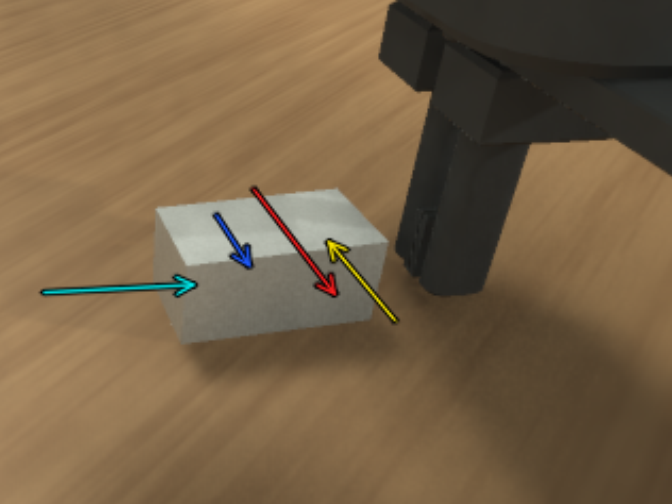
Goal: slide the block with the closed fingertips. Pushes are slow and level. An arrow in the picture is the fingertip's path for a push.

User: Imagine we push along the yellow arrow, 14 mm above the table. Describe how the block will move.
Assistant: It slides, and turns counterclockwise by about 40° (seen from above).
